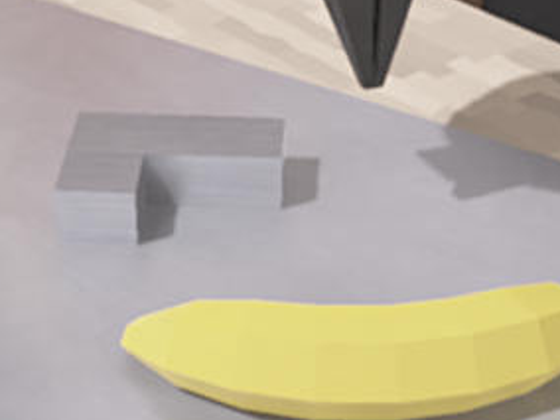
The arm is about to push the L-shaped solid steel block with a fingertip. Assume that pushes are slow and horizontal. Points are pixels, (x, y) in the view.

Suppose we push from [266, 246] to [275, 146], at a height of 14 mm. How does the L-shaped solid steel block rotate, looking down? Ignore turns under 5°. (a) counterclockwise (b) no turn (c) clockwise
a
